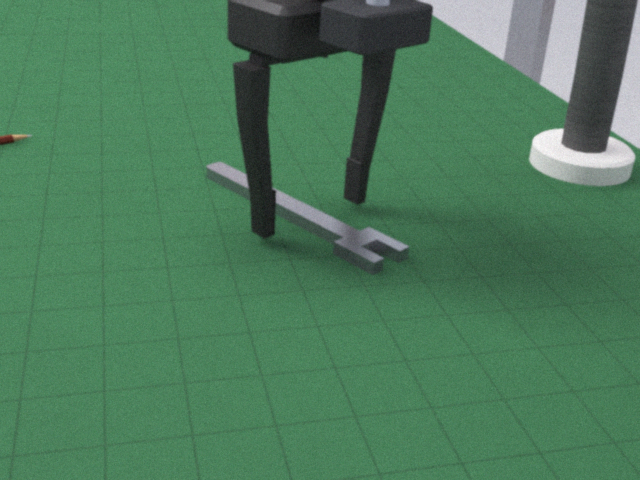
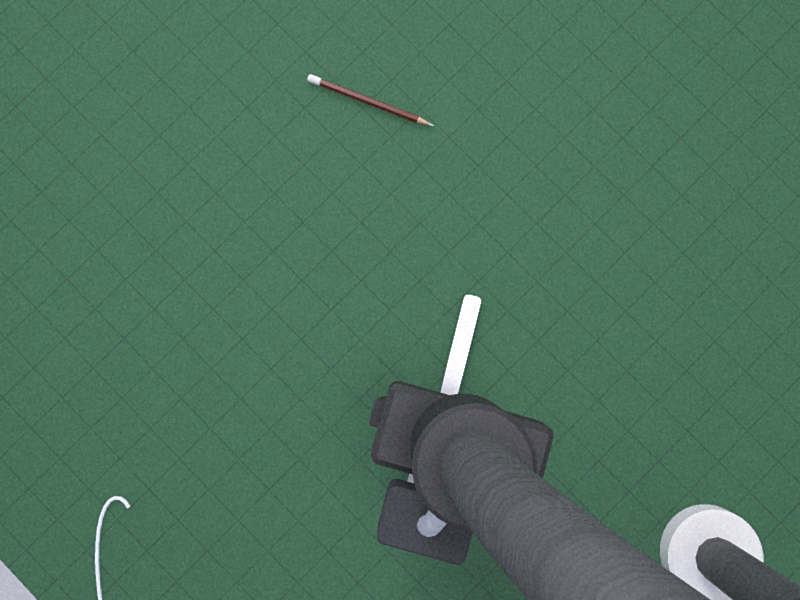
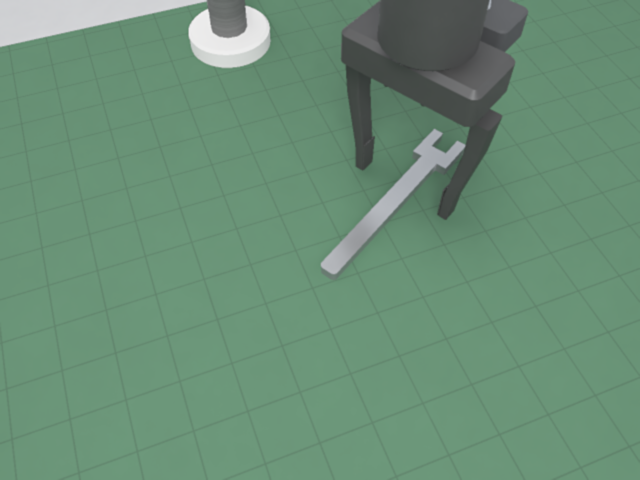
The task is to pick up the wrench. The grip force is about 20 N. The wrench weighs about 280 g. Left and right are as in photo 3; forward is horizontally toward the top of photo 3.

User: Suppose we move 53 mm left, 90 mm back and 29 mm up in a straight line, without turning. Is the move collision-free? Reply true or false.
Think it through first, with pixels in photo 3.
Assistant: Path of the gripper's tip: (403, 187) to (350, 249)
Height above the table: 7 mm to 36 mm
Nothing is in the way.
Answer: true
